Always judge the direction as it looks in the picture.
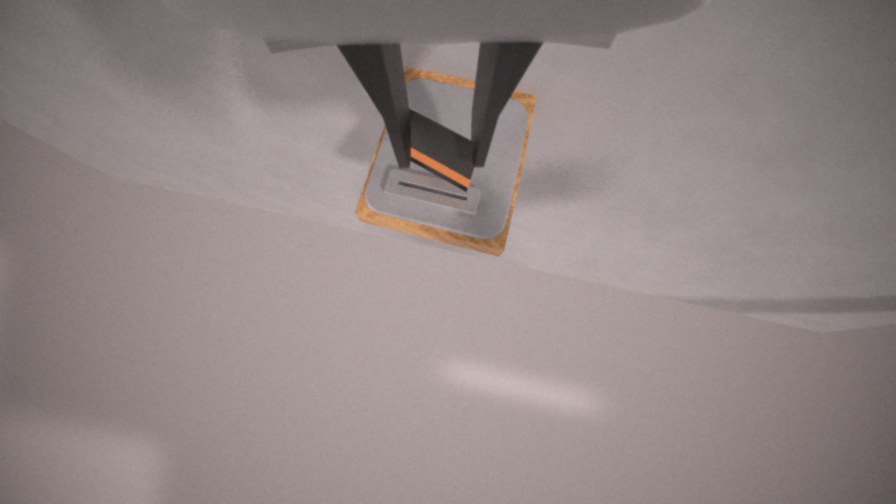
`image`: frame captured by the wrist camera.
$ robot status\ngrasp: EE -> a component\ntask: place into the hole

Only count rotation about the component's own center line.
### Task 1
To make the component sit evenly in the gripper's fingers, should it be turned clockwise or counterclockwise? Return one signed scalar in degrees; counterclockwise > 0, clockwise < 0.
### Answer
31

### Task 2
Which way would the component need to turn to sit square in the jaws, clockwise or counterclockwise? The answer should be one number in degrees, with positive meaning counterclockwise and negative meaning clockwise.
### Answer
31
